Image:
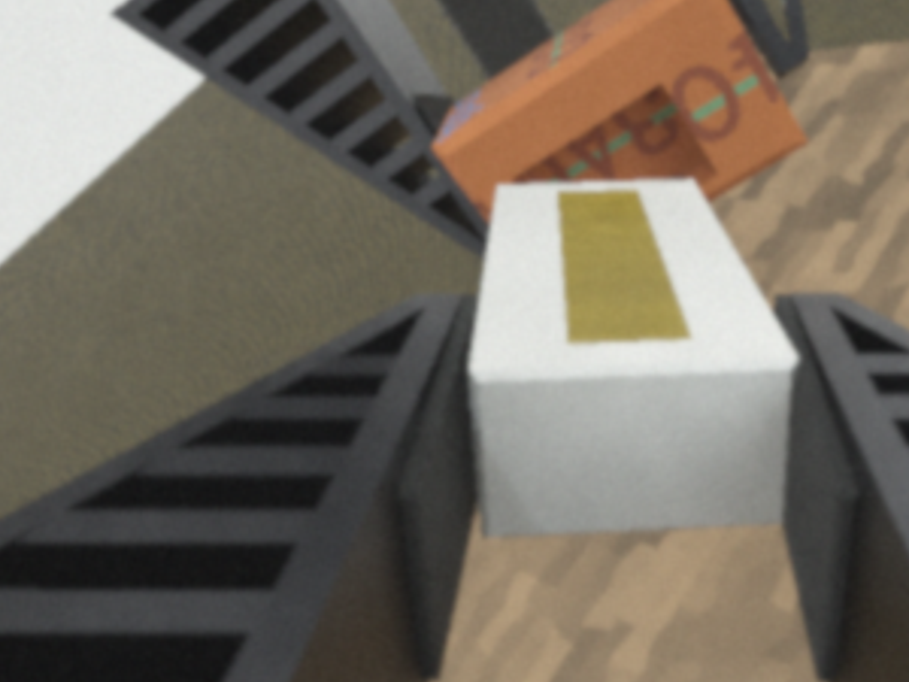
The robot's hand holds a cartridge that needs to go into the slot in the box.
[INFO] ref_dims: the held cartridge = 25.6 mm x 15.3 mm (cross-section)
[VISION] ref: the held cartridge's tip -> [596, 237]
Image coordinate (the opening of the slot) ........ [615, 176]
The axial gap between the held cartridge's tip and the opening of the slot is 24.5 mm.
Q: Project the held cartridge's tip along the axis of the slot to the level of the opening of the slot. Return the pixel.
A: [598, 175]
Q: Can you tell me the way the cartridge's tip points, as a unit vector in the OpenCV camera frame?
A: [-0.07, -0.38, 0.92]
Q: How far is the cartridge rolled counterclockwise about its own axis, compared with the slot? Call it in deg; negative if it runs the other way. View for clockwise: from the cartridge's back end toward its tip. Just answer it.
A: -33
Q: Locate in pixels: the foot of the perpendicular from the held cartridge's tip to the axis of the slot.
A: [616, 237]
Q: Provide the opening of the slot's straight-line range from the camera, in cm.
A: 15.8 cm
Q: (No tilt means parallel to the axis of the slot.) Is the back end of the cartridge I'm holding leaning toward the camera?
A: Yes.
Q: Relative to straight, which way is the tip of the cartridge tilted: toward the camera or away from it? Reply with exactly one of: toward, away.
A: away
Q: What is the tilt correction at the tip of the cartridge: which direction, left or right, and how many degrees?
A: Right, 4°
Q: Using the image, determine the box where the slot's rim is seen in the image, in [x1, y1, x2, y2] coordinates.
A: [512, 82, 719, 262]
